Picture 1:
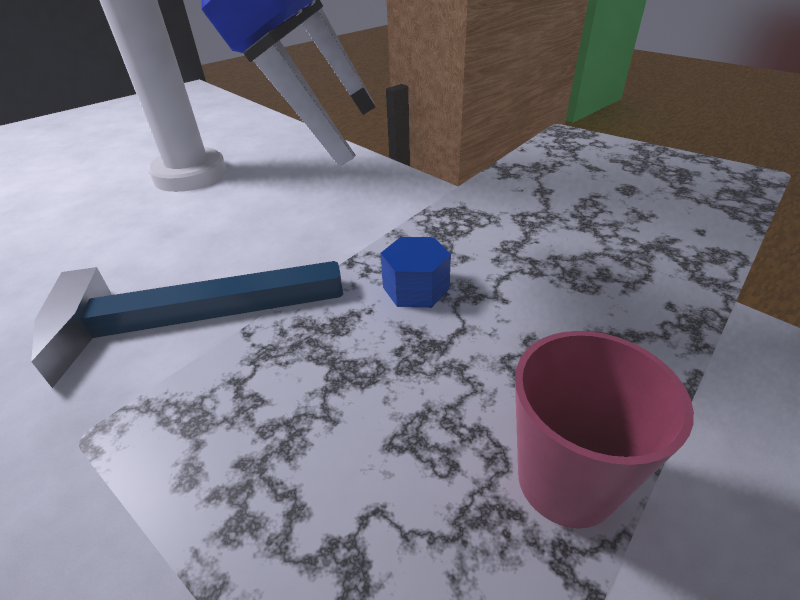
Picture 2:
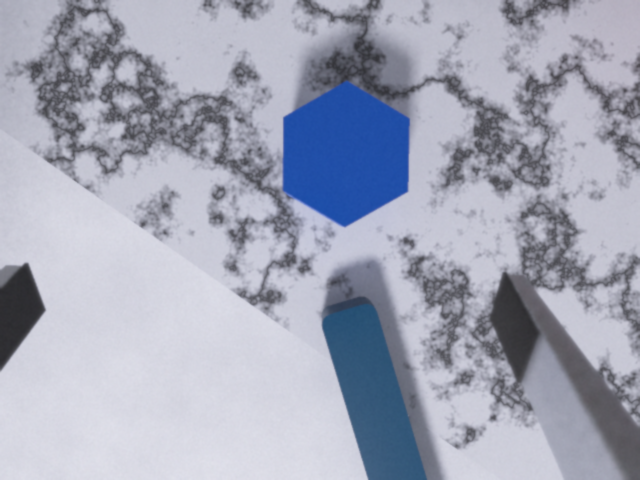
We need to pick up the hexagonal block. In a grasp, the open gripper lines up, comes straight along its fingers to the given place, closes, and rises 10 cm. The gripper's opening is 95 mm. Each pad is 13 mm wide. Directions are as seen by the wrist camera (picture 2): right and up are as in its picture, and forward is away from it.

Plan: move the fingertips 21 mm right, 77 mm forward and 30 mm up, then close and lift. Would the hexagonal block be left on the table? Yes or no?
Yes

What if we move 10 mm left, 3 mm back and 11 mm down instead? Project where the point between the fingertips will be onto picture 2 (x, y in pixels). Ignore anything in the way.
(216, 346)

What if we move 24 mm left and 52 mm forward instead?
(209, 273)

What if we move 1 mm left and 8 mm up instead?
(263, 251)

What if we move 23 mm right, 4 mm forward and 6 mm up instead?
(375, 261)
